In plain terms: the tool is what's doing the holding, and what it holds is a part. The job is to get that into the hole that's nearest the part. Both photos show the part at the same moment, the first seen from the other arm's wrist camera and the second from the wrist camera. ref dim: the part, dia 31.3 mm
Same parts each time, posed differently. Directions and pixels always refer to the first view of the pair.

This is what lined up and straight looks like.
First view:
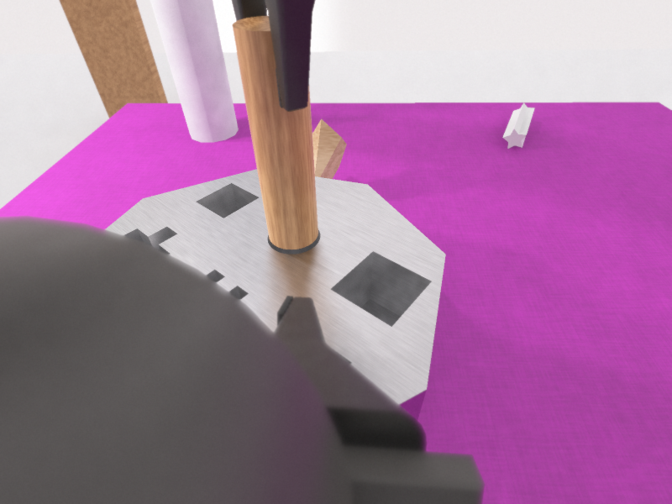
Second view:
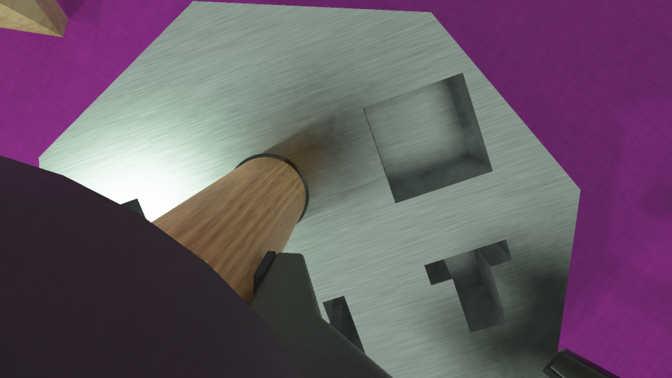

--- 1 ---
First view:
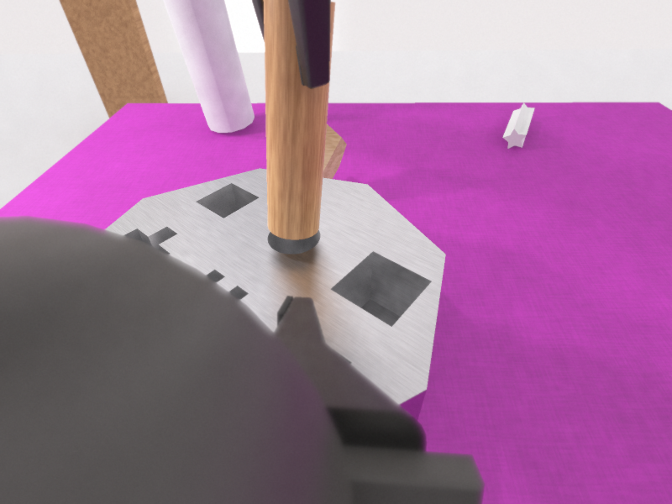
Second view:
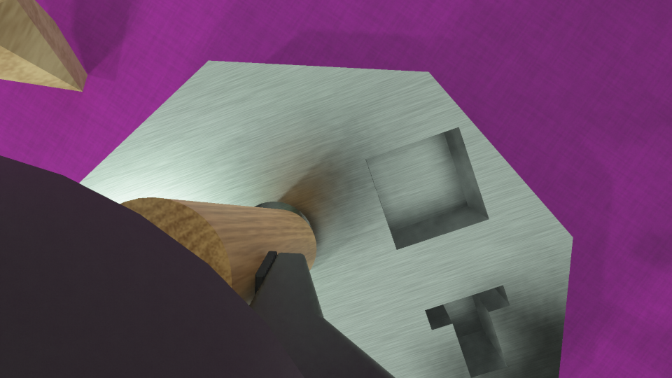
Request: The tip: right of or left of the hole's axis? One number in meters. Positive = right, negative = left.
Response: 0.001

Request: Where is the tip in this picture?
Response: (293, 225)

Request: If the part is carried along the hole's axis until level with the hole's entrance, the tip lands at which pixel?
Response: (295, 239)

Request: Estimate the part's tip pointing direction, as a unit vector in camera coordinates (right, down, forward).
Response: [-0.09, 0.82, 0.57]

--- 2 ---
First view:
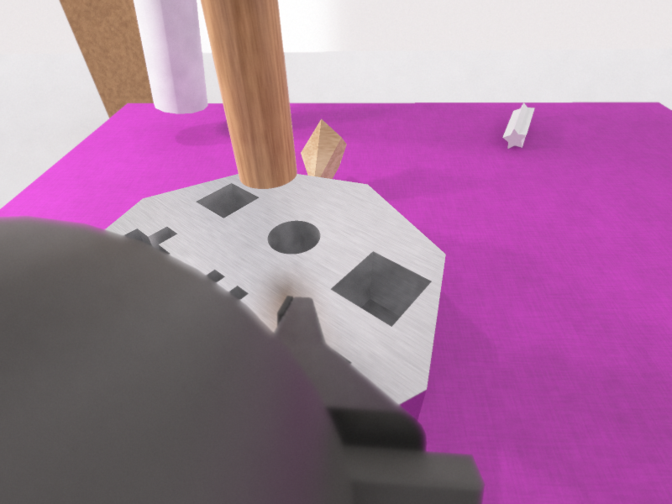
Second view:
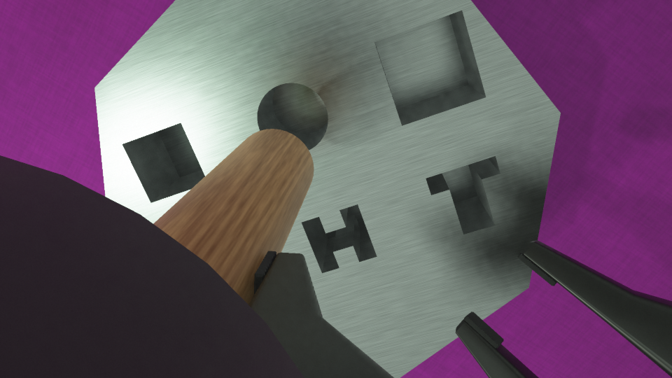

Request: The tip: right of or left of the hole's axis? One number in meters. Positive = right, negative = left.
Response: -0.010

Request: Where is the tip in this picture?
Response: (268, 174)

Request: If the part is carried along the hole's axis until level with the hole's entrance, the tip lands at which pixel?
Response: (278, 241)

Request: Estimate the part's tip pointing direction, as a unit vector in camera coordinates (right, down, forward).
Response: [0.03, 0.76, 0.64]

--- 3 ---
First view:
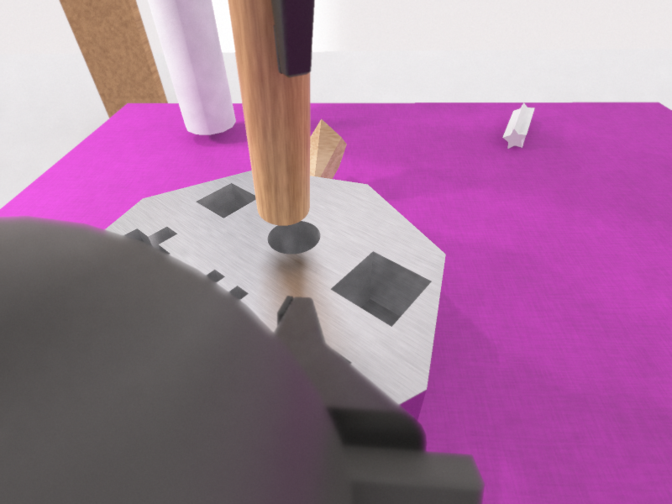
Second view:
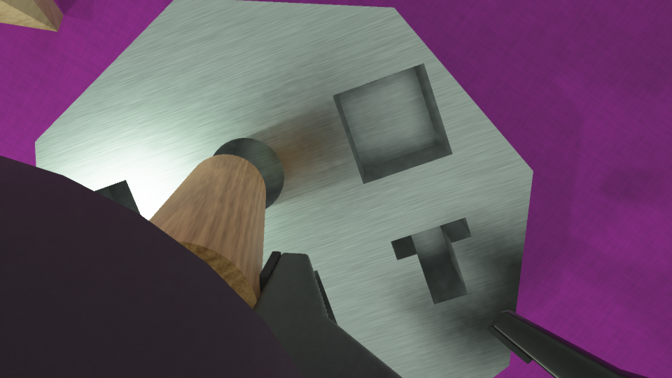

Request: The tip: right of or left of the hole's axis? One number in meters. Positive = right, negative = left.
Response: -0.004

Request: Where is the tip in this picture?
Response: (283, 206)

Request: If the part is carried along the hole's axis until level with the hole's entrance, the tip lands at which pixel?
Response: (287, 235)

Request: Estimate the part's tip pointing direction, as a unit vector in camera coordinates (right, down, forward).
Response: [-0.06, 0.63, 0.77]

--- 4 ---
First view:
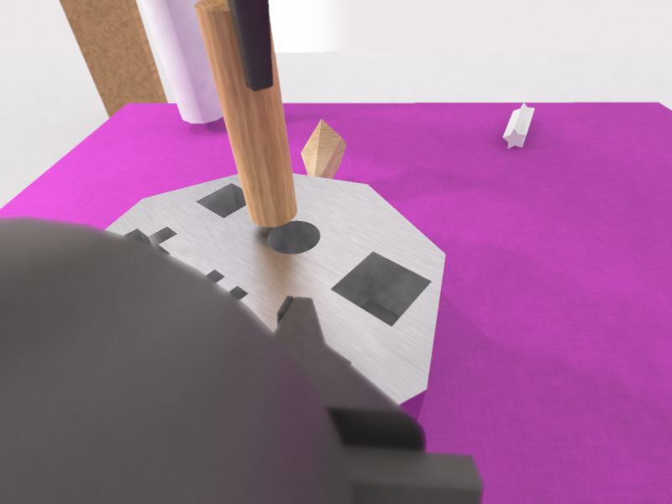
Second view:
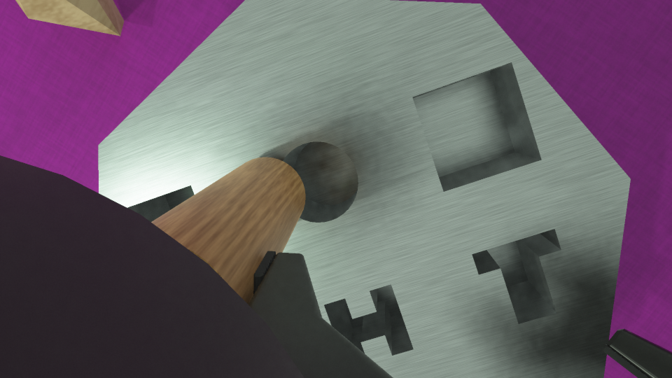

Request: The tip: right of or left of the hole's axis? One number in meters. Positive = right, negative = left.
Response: -0.011

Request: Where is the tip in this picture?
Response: (273, 211)

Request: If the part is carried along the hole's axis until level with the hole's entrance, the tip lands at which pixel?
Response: (275, 223)

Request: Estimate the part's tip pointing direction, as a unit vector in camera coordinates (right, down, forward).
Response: [0.04, 0.70, 0.71]

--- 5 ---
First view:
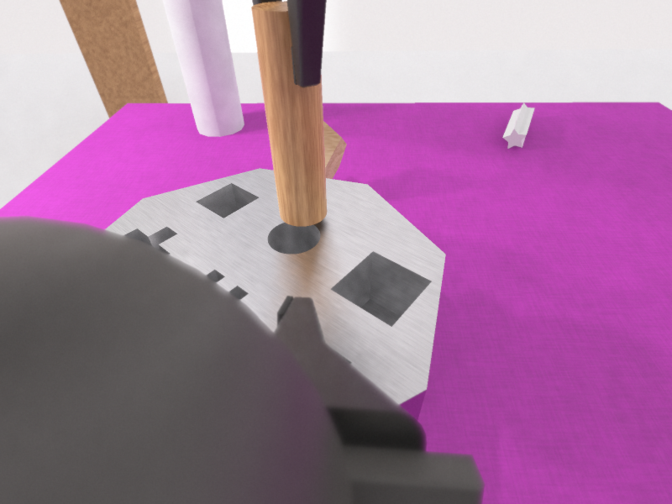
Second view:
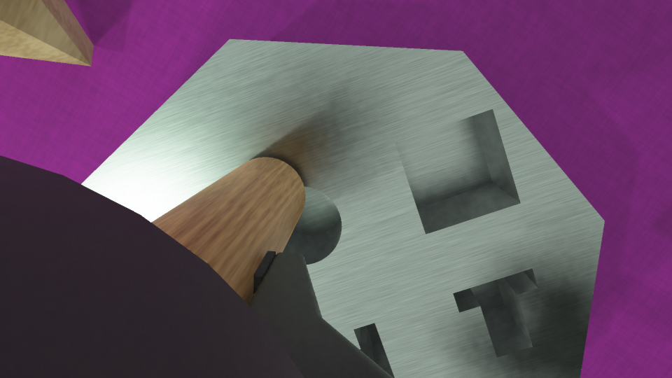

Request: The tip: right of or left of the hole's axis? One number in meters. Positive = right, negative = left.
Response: 0.008

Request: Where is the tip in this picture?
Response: (303, 212)

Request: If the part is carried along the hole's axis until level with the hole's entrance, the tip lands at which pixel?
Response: (304, 219)

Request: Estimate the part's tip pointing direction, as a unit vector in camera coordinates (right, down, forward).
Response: [0.02, 0.76, 0.65]
